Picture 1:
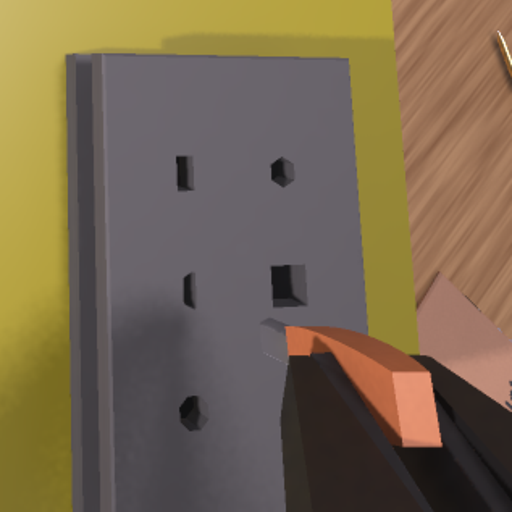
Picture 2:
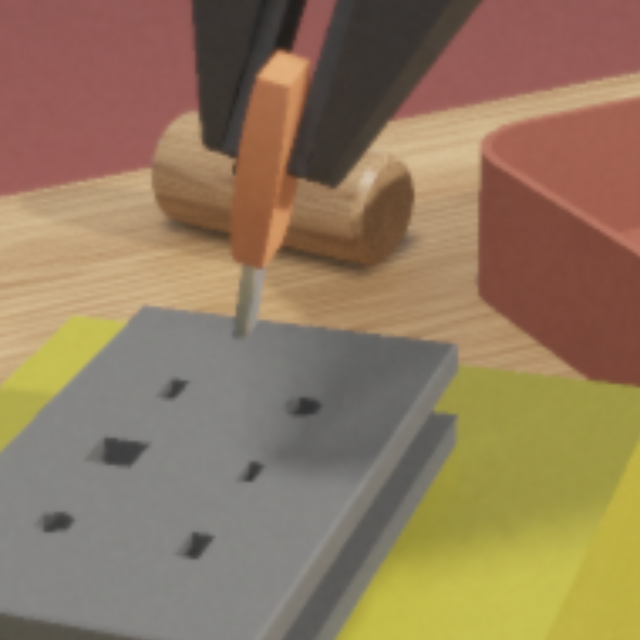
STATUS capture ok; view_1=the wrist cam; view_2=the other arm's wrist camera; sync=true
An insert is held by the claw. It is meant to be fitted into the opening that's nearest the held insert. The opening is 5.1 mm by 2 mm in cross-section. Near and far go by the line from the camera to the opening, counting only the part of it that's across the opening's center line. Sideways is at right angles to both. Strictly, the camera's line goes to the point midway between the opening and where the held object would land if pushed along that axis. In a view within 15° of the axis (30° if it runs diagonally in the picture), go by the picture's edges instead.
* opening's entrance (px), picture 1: (189, 290)
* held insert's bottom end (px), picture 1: (266, 337)
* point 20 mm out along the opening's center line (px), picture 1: (279, 336)
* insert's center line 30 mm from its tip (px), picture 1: (407, 404)
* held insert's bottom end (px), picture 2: (245, 329)
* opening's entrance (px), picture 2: (250, 472)
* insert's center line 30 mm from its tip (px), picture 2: (281, 81)
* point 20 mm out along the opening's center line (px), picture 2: (243, 307)
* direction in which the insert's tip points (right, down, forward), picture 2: [-0.09, 0.72, 0.69]
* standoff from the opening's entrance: 17.0 mm
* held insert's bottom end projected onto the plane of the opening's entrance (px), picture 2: (251, 467)
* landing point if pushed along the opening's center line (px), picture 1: (191, 298)
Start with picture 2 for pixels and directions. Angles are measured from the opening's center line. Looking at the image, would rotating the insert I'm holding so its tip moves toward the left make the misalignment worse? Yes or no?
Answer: Yes
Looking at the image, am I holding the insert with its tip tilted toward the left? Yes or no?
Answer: Yes
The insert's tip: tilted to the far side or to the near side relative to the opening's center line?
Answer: far side
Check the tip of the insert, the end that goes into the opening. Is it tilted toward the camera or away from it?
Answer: Away from it
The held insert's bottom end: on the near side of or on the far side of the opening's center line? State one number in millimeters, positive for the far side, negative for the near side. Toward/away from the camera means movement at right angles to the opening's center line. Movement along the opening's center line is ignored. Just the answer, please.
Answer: 1.1
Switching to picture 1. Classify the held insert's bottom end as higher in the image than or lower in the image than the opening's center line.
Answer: lower
